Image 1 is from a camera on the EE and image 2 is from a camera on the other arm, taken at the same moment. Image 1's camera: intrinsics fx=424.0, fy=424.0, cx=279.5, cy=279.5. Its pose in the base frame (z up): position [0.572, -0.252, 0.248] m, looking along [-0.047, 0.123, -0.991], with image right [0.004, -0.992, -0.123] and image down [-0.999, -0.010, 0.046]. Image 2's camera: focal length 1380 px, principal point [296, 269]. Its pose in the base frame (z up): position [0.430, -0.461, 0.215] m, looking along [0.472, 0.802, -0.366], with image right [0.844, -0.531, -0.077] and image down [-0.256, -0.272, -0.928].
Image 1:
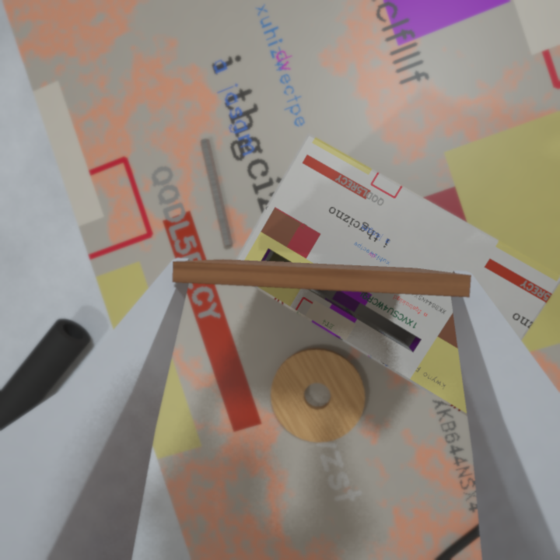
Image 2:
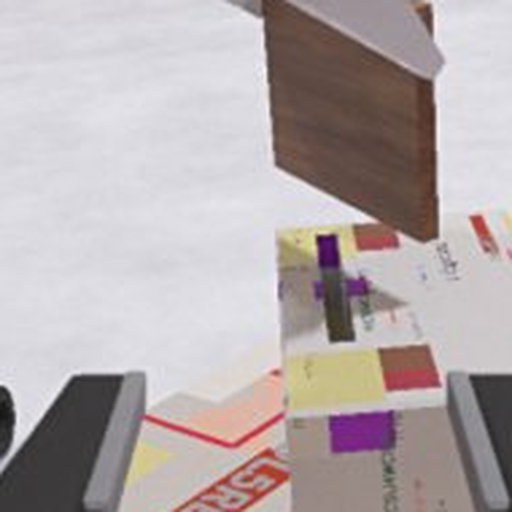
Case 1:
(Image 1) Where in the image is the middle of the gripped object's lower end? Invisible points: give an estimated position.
[317, 270]

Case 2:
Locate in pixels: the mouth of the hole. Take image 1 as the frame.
[339, 299]

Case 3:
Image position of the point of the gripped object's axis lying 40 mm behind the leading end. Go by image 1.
[317, 278]

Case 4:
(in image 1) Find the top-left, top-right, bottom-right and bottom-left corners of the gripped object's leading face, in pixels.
[223, 259], [415, 267], [414, 282], [222, 272]

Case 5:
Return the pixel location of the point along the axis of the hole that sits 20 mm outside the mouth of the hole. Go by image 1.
[340, 306]

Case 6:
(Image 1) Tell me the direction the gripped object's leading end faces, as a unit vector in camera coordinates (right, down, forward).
[0.09, -0.06, 0.99]

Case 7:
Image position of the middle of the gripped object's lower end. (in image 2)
[350, 200]

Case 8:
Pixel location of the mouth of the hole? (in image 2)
[333, 282]

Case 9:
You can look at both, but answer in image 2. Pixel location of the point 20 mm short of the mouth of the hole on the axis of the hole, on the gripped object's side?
[326, 183]

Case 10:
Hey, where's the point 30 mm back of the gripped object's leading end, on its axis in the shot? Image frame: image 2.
[341, 49]

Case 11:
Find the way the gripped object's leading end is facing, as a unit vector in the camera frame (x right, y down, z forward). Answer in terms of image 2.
[0.07, 0.91, 0.40]

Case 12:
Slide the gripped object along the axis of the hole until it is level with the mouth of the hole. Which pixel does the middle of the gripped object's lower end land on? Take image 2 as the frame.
[354, 261]

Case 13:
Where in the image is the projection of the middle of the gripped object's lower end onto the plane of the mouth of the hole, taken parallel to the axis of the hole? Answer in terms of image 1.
[318, 269]

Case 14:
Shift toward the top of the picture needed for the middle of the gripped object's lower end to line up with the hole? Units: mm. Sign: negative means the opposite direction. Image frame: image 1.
-9.3

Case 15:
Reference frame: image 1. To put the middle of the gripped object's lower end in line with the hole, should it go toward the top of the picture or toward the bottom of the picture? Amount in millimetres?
Down, 9.3 mm

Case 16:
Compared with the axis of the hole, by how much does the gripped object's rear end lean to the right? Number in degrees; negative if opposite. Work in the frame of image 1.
1.9

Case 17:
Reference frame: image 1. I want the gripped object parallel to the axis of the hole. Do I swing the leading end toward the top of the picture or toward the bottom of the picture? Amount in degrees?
Down, 0.7 degrees

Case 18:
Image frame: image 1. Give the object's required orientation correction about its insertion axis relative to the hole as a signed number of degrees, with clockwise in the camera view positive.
28.0°

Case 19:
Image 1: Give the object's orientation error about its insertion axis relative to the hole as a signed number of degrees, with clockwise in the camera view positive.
-28.0°
